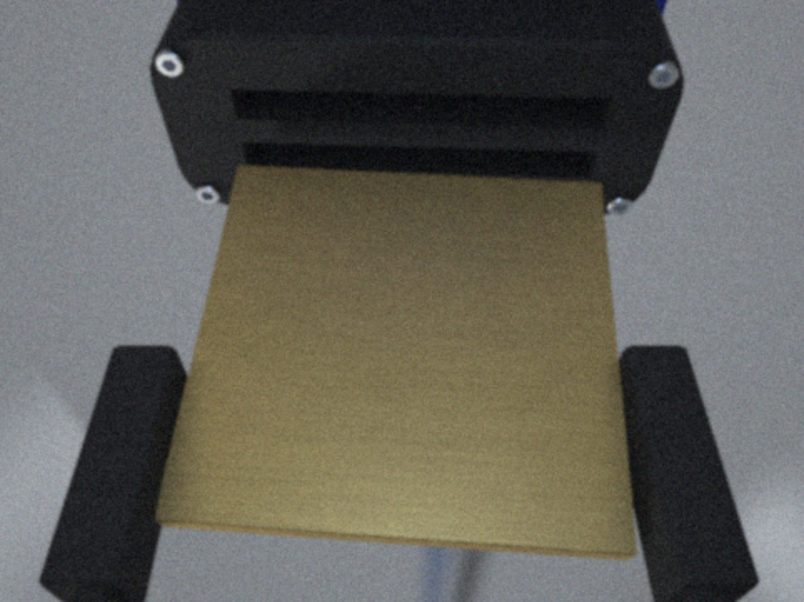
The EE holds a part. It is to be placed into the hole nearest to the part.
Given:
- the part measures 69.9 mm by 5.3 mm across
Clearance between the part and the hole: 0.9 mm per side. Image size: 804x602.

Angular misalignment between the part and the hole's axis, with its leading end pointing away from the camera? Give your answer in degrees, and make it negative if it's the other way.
-10

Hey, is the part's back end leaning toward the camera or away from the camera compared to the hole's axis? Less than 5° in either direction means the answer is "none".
Away

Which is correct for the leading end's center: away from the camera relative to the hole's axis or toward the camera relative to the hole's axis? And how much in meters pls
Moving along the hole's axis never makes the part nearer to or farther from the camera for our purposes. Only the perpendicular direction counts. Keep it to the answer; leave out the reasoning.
Toward, 0.0016 m

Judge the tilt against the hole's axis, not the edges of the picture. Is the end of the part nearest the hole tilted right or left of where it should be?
right

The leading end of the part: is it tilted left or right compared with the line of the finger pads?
Right
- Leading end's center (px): (417, 181)
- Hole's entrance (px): (418, 160)
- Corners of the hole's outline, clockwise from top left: (241, 142), (598, 151), (590, 178), (247, 168)
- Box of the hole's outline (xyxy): [241, 142, 598, 178]
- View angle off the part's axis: 53°
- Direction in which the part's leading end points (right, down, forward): [0.07, -0.85, 0.52]
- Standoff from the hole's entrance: 0.0081 m
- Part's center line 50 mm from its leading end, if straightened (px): (408, 413)
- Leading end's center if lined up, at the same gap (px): (417, 187)
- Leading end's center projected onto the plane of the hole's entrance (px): (418, 154)
